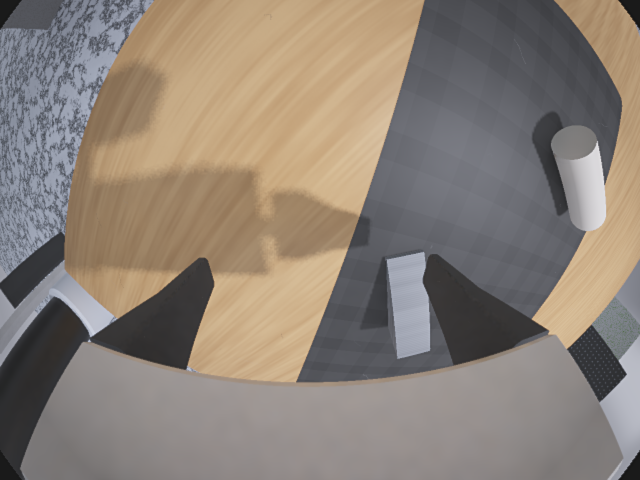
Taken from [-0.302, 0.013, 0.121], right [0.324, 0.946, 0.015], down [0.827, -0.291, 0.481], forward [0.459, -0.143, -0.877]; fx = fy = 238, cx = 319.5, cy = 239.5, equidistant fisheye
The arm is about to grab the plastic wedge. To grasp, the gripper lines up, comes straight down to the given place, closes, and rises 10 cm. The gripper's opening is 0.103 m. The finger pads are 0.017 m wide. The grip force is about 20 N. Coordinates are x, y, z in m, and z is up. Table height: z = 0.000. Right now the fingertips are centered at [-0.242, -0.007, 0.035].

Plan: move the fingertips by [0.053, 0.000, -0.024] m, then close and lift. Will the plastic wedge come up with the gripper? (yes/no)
no

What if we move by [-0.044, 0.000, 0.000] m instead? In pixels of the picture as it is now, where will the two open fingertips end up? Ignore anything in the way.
[165, 191] and [413, 182]

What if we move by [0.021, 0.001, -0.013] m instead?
[239, 286] and [421, 282]

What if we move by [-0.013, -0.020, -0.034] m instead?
[195, 229] and [367, 225]

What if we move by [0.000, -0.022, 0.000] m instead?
[180, 280] and [382, 281]
